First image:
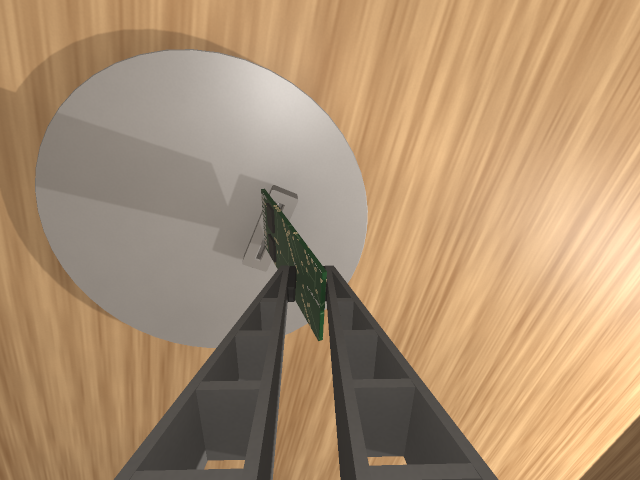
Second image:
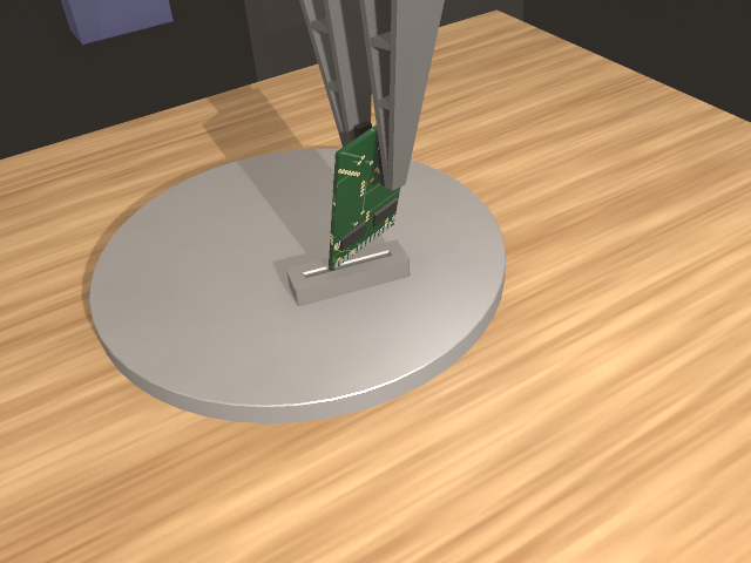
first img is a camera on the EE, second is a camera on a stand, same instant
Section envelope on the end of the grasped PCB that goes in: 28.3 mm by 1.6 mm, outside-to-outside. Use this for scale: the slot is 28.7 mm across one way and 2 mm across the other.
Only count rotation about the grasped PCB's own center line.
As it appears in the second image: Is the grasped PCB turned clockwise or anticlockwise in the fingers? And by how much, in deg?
1° clockwise
